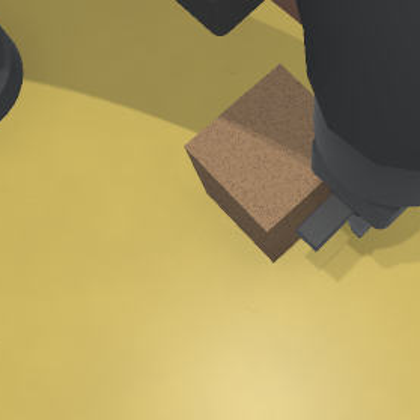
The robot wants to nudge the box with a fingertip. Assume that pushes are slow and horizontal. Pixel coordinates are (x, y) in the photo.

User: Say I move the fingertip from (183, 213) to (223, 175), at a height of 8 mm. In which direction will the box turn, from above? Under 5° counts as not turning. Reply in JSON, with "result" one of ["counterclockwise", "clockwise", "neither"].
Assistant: {"result": "clockwise"}
